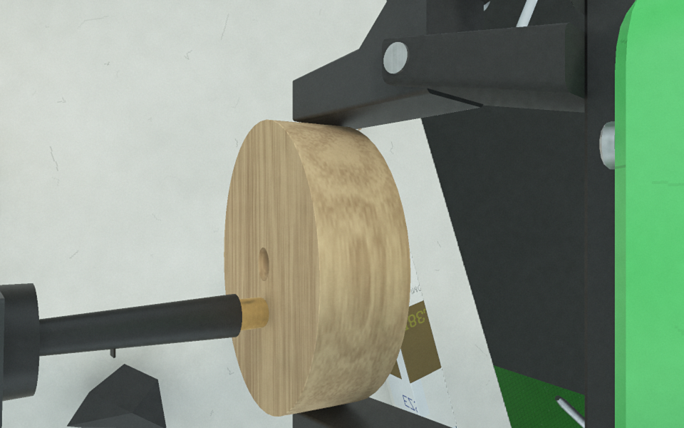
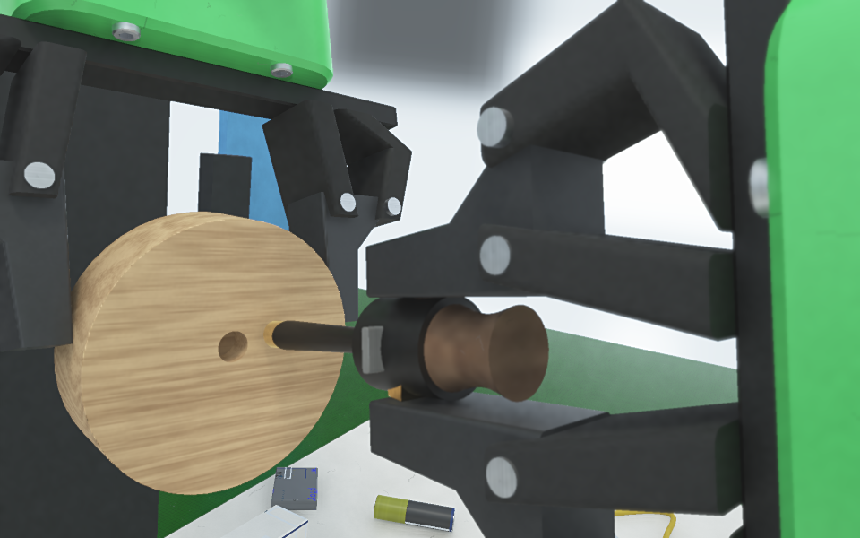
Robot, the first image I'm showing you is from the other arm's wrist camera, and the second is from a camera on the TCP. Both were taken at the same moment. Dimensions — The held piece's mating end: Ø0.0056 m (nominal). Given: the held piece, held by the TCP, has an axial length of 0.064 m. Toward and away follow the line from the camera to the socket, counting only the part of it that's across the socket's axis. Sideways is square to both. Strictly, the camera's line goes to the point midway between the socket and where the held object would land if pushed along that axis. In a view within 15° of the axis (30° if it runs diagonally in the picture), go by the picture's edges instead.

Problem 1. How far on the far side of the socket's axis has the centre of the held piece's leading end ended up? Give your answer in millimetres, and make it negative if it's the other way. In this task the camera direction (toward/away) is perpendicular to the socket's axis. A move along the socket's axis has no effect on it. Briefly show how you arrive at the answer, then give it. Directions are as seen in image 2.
Image 2: leading end at (275, 334), socket at (233, 346)
Image 1: leading end at (261, 312), socket at (263, 264)
Let g be the gap along the axis, d the offset away from image 2's camera, and s the offset downward in image 2
s ≈ -5.7 mm
In image 2 it looks 6.2 mm out along the axis: 0.53 g + 0.85 d + 0.03 s = 6.2
In image 1 it looks 0.6 mm out along the axis: 0.95 g + 0.17 d + 0.27 s = 0.6
Solving: g = 1.0 mm, d = 6.9 mm
Final answer: +6.9
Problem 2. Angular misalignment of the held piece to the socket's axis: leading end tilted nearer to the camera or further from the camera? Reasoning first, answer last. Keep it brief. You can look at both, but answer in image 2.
Leading end at (275, 334)
50 mm back along its center line: (447, 347)
If it were straight, that would be at (448, 406)
The difference has a component of 20.8 px nearer to the camera
At about 4.29 px/mm, that's 20.8 / 4.29 = 4.8 mm
Its back end leans asin(4.8 / 50) = 6° that way, so its leading end points further from the camera
Final answer: further
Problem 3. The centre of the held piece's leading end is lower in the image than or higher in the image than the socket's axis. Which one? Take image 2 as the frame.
higher
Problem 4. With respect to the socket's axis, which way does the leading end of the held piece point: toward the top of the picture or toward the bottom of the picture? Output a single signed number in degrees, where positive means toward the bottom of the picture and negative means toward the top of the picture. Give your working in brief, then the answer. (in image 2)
Leading end at (275, 334)
50 mm back along its center line: (447, 347)
If it were straight, that would be at (448, 406)
The difference has a component of 52.3 px toward the top of the picture
At about 6.65 px/mm, that's 52.3 / 6.65 = 7.9 mm
Its back end leans asin(7.9 / 50) = 9° that way, so its leading end points toward the bottom of the picture
Final answer: +9
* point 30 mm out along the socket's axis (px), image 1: (86, 272)
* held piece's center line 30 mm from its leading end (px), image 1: (83, 332)
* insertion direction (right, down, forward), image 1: [0.89, 0.00, 0.46]
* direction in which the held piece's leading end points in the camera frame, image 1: [0.79, 0.02, 0.61]
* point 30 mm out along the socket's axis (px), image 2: (320, 389)
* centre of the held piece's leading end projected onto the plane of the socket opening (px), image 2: (272, 332)
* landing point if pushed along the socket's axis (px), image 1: (267, 311)
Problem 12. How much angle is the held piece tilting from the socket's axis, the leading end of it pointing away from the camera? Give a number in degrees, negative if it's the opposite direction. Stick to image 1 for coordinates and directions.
+11
